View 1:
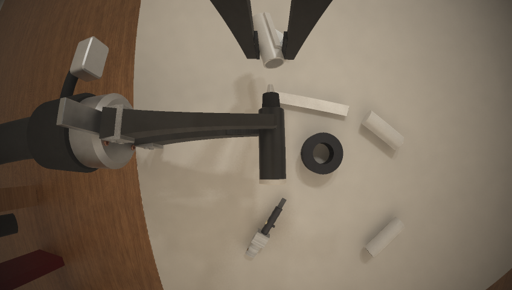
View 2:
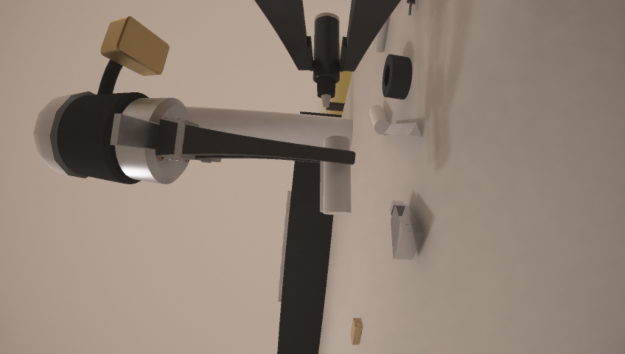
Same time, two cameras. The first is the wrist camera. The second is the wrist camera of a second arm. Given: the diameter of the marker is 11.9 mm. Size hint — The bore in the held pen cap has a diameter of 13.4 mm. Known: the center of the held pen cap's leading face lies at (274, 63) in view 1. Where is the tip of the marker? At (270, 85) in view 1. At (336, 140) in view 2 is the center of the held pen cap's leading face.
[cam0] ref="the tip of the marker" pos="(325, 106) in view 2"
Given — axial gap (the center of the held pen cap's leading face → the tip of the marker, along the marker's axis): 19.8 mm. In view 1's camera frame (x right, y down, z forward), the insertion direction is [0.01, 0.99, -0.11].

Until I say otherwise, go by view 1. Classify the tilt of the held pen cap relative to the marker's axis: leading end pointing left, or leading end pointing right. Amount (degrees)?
11.9° right
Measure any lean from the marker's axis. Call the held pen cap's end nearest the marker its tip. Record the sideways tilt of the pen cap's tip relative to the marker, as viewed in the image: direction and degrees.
Right, 11.9°
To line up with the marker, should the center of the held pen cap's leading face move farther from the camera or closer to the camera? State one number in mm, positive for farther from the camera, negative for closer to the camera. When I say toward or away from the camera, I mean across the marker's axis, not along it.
-7.0
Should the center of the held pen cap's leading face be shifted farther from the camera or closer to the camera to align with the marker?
Closer
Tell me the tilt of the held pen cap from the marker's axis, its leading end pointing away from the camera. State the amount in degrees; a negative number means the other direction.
-0.7
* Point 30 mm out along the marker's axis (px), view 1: (268, 46)
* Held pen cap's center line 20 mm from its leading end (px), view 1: (267, 41)
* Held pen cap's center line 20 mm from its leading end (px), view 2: (337, 172)
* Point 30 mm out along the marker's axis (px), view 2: (324, 156)
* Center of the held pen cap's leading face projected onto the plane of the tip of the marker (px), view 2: (337, 108)
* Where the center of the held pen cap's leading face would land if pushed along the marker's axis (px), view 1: (275, 88)
